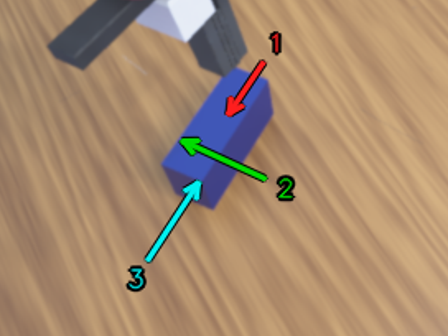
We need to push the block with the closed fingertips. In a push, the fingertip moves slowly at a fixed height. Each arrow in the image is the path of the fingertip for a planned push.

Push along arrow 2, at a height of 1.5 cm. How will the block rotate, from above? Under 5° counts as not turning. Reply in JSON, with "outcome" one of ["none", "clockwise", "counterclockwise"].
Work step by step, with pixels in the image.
The push goes from (264, 178) to (183, 141).
In the image, it goes mostly left.
The center of mass is at (221, 136).
The push's line passes below the center of mass.
Pushing left, below the center of mass, turns it clockwise.
Answer: {"outcome": "clockwise"}
